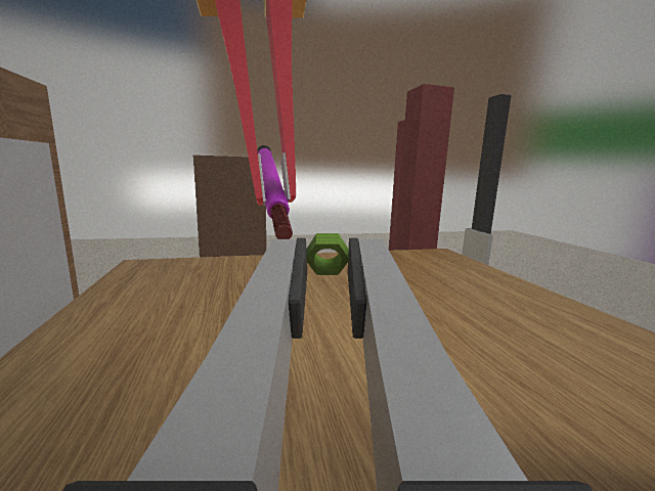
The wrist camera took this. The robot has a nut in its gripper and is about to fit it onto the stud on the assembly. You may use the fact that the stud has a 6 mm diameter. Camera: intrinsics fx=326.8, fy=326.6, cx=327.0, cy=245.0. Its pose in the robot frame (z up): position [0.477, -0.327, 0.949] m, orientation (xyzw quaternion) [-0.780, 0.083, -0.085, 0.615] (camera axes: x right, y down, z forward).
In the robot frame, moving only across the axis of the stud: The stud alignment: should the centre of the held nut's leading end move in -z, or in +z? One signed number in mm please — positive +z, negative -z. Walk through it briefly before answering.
Move right ≈ -10.5 mm, along [0.94, -0.08, 0.33]
Move away from the camera ≈ 4.0 mm, along [0.34, 0.23, -0.91]
z: -10.5 × 0.33 + 4.0 × -0.91 = -7.1 mm
Answer: -7.1
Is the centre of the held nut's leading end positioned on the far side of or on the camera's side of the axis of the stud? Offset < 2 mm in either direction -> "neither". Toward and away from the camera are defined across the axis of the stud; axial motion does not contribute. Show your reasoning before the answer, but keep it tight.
Leading end at (327, 248), stud at (284, 233)
Gap along the axis ≈ 24.7 mm
Pushed straight on, it lands at (310, 212)
Its miss has a component of 11.2 px towards the camera
Scale that way ≈ 2.78 px/mm
Offset = 11.2 / 2.78 = 4.0 mm
Answer: Camera's side
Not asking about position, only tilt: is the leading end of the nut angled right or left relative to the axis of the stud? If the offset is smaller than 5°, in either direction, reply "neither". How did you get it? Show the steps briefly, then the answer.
Leading end at (327, 248)
10 mm back along its center line: (327, 272)
If it were straight, that would be at (336, 268)
The difference has a component of 10.2 px left
At about 4.26 px/mm, that's 10.2 / 4.26 = 2.4 mm
Its tail end leans asin(2.4 / 10) = 14° that way, so its leading end points right
Answer: Right
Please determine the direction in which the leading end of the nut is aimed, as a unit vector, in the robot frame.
[0.21, 0.91, 0.36]
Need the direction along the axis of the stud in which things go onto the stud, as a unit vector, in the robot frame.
[0.00, 0.97, 0.25]
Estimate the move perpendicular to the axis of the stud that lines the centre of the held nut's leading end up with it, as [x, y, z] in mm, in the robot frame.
[-8.5, 1.8, -7.2]
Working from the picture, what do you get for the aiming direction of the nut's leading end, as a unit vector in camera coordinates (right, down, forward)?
[0.00, -0.56, 0.83]
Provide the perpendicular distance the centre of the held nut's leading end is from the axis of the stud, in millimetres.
11.3
